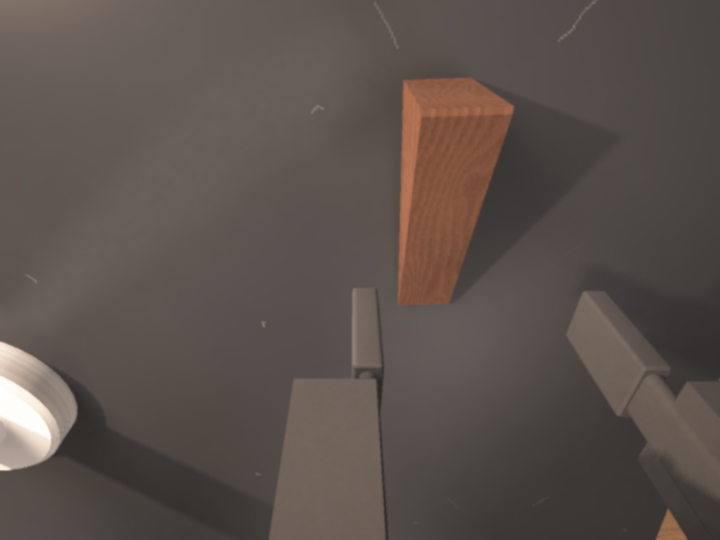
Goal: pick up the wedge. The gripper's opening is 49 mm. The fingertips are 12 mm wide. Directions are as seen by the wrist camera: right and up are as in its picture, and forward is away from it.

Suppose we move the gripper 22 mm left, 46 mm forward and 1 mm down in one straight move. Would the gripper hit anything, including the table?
No

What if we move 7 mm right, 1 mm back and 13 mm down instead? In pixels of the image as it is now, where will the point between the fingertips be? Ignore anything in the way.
(505, 364)

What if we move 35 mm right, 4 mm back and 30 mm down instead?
(625, 437)

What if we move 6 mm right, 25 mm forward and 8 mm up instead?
(471, 279)

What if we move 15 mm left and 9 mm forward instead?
(411, 309)

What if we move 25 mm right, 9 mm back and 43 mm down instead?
(598, 506)

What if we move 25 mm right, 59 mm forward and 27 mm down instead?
(497, 366)

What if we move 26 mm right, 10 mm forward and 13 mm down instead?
(560, 354)

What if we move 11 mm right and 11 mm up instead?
(518, 267)
